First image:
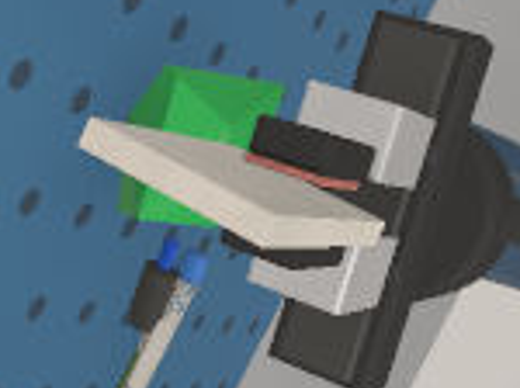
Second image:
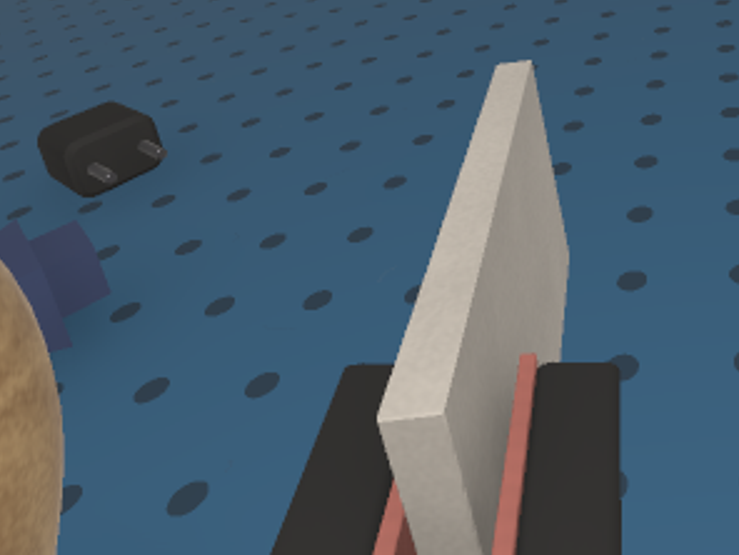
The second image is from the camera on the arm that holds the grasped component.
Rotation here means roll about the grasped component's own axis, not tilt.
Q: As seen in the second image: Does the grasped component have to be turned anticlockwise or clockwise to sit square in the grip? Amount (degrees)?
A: clockwise, 7.9°
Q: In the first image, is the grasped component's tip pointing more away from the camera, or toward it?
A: toward
